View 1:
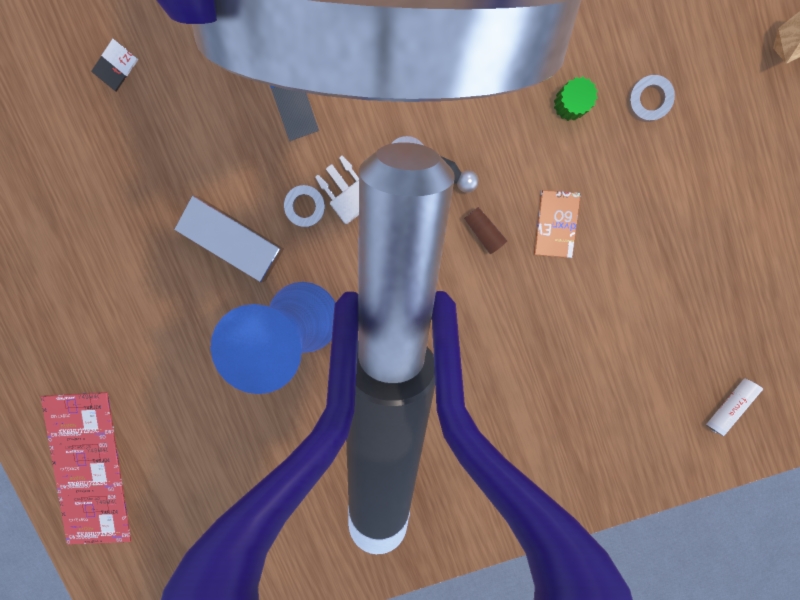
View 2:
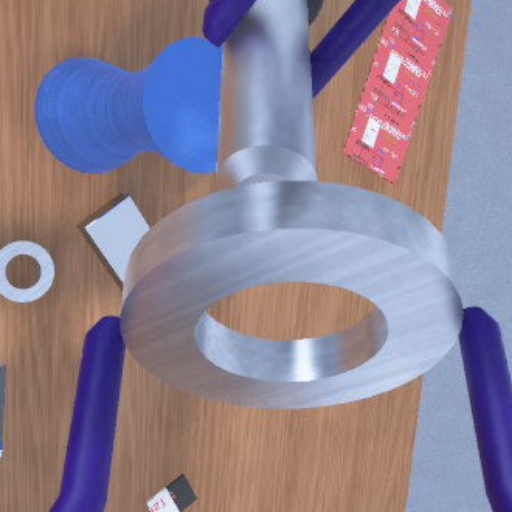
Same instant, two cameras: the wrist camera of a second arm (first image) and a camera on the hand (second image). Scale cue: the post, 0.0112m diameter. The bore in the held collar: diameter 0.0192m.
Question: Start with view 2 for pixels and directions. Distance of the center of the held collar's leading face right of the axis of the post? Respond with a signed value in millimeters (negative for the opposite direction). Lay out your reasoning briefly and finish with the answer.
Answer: Leading end at (290, 293), post at (266, 197)
Gap along the axis ≈ 11.2 mm
Pushed straight on, it lands at (288, 211)
Its miss has a component of 21.3 px right
Scale that way ≈ 9.01 px/mm
Offset = 21.3 / 9.01 = 2.4 mm
Answer: 2.4
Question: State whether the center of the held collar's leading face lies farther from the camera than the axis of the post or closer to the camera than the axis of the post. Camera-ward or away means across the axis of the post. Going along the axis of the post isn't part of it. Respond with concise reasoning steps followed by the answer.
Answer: View 2: leading end at (290, 293), post at (266, 197)
View 1: leading end at (383, 41), post at (408, 155)
Let g be the gap along the axis, d the offset away from view 2's camera, and s the offset to the right in view 2
s ≈ 2.4 mm
In view 2 it looks 9.8 mm out along the axis: 0.73 g + 0.68 d - 0.01 s = 9.8
In view 1 it looks -3.3 mm across the axis (right is positive): -0.73 d - 0.68 s = -3.3
Solving: g = 11.3 mm, d = 2.3 mm
Answer: Farther
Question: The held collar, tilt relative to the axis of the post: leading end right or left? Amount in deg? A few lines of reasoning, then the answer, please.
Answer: Leading end at (290, 293)
10 mm back along its center line: (293, 379)
If it were straight, that would be at (292, 379)
The difference has a component of 0.7 px right
At about 10.42 px/mm, that's 0.7 / 10.42 = 0.1 mm
Its back end leans asin(0.1 / 10) = 1° that way, so its leading end points left
Answer: 1° left
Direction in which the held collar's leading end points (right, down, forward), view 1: [-0.05, 0.72, 0.69]
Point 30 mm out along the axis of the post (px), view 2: (267, 458)
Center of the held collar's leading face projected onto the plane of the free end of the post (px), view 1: (379, 153)
